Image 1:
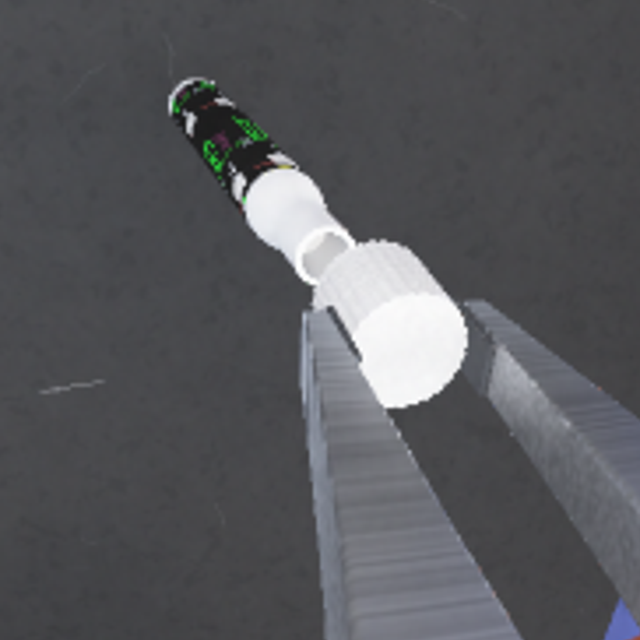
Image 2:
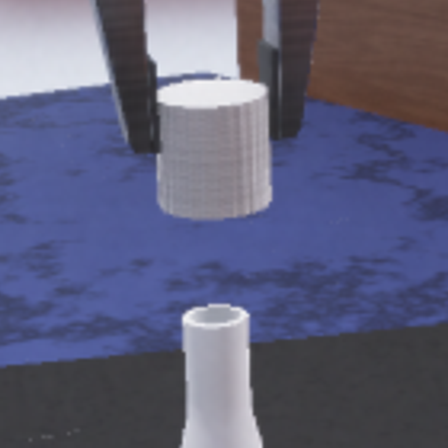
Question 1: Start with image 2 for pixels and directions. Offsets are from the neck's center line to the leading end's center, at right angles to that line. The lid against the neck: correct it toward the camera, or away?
toward the camera

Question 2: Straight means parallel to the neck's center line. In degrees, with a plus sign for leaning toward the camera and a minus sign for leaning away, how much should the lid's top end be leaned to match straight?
-4.4°

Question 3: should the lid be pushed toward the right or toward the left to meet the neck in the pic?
toward the left
